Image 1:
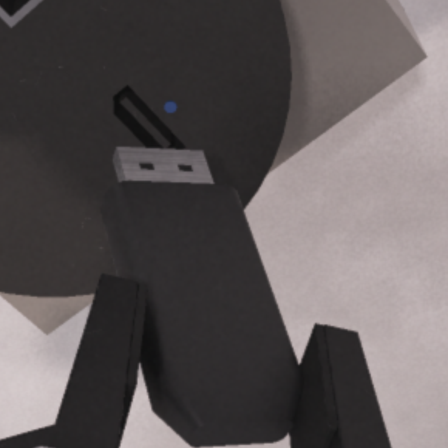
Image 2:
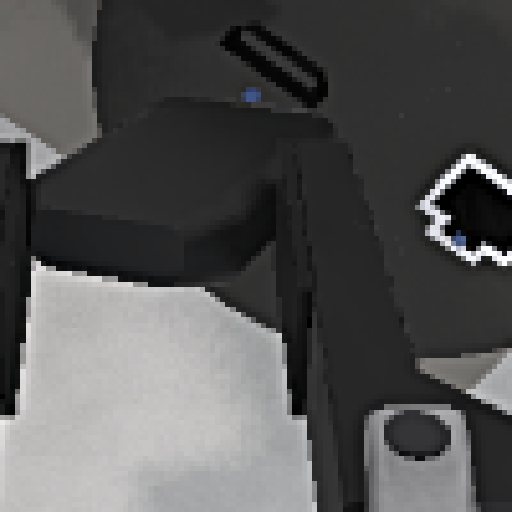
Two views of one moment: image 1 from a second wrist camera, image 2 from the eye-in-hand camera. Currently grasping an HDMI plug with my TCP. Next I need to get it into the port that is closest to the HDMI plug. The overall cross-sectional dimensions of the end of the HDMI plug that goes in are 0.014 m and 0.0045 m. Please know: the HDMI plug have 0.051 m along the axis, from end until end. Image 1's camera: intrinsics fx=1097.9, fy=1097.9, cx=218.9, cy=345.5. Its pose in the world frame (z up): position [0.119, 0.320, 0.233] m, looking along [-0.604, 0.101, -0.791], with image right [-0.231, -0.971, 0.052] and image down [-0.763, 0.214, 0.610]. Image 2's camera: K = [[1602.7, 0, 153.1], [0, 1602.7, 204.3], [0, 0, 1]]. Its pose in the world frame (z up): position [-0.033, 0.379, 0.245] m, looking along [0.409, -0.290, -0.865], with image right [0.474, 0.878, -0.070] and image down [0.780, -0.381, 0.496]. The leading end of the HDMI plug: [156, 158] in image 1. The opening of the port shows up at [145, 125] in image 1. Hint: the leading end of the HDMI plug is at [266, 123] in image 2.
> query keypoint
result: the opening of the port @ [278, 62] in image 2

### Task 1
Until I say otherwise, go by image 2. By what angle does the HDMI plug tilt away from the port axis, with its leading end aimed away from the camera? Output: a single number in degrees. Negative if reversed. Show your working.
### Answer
Leading end at [266, 123]
50 mm back along its center line: [109, 245]
If it were straight, that would be at [261, 383]
The difference has a component of 114.7 px towards the camera
At about 9.64 px/mm, that's 114.7 / 9.64 = 11.9 mm
Its back end leans asin(11.9 / 50) = 14° that way, so its leading end points away from the camera
Answer: 14
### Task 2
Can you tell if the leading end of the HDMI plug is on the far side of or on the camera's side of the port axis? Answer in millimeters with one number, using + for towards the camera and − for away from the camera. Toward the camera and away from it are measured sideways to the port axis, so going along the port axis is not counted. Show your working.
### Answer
Image 2: leading end at [266, 123], port at [278, 62]
Image 1: leading end at [156, 158], port at [145, 125]
Let g be the gap along the axis, d the offset away from image 2's camera, and s the offset to the right in image 2
s ≈ -1.4 mm
In image 2 it looks 6.9 mm out along the axis: 0.42 g + 0.91 d + 0.01 s = 6.9
In image 1 it looks 4.9 mm out along the axis: 0.44 g - 0.88 d - 0.17 s = 4.9
Solving: g = 13.4 mm, d = 1.4 mm
Answer: -1.4
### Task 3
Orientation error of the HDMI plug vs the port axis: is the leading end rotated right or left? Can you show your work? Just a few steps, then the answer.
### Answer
Leading end at [266, 123]
50 mm back along its center line: [109, 245]
If it were straight, that would be at [261, 383]
The difference has a component of 151.4 px left
At about 11.54 px/mm, that's 151.4 / 11.54 = 13.1 mm
Its back end leans asin(13.1 / 50) = 15° that way, so its leading end points right
Answer: right
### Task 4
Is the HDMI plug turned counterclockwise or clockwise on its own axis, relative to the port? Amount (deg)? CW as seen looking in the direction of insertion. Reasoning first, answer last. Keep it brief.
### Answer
Across its leading end, its midline runs from [265, 142] to [267, 104]
Matched to the port, that would run from [254, 137] to [278, 109]
So it's rolled about 36° counterclockwise
Answer: counterclockwise, 36°
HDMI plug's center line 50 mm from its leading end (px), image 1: [239, 428]
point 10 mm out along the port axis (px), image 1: [145, 154]
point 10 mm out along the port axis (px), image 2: [278, 99]
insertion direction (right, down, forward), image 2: [0.07, -0.50, 0.87]
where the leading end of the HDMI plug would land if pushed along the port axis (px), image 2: [267, 73]
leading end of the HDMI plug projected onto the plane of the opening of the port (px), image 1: [155, 119]
